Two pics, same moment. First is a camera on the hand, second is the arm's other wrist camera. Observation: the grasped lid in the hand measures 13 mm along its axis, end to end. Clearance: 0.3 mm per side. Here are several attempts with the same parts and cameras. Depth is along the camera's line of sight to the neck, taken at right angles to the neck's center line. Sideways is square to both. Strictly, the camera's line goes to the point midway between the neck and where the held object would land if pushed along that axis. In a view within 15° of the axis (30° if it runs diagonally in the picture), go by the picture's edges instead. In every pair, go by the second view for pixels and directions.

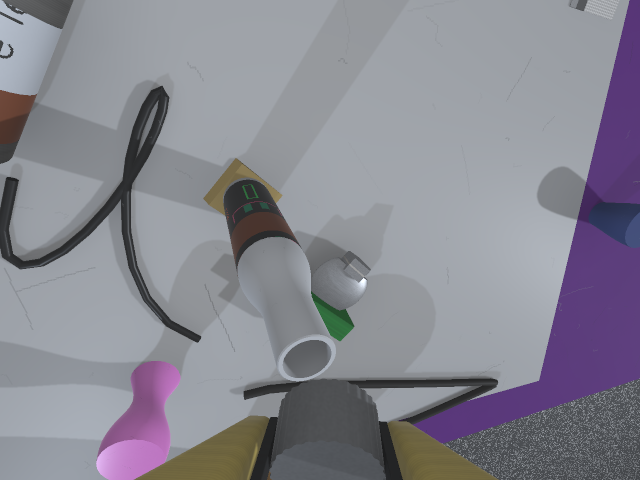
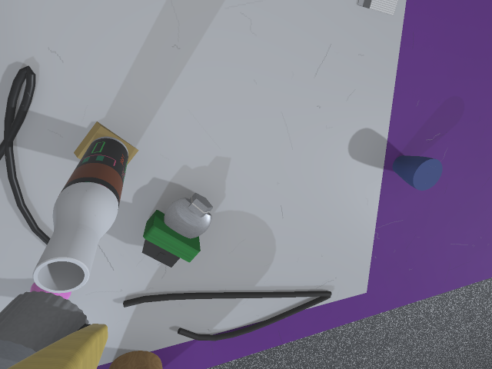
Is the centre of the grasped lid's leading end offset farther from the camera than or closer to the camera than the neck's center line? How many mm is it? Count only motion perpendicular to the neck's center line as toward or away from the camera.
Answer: Farther, 1.2 mm
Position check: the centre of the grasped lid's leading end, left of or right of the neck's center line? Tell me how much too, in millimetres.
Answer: Right, 1.2 mm
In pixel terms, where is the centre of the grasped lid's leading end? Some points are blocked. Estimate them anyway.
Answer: (51, 317)
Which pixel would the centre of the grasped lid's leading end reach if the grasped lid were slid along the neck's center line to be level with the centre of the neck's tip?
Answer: (65, 279)

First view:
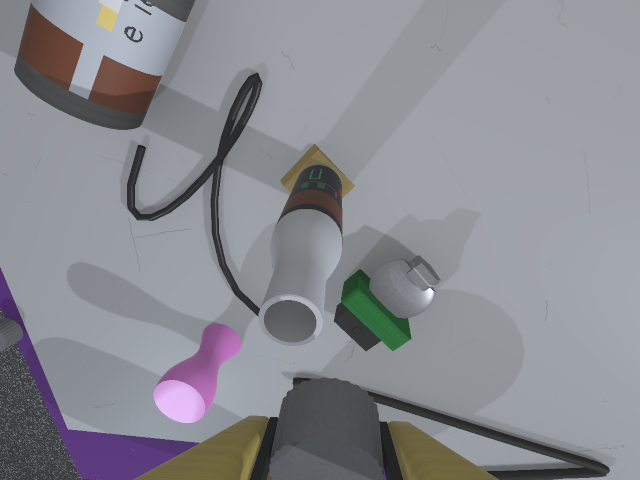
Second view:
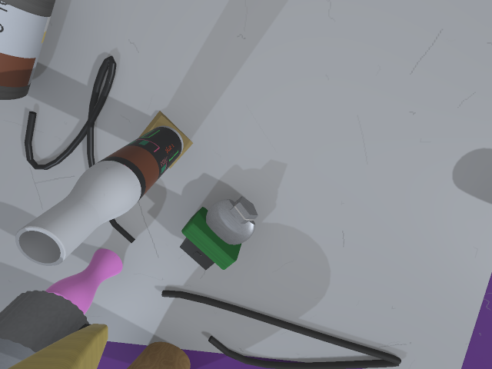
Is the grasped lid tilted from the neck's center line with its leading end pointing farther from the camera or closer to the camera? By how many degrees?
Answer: Closer, 1 deg
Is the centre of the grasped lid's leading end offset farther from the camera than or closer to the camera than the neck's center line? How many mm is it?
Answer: Farther, 1.8 mm
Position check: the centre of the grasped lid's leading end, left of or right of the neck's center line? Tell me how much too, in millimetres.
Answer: Right, 16.8 mm
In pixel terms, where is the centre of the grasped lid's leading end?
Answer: (52, 317)
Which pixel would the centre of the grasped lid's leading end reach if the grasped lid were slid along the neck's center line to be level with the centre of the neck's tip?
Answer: (82, 280)
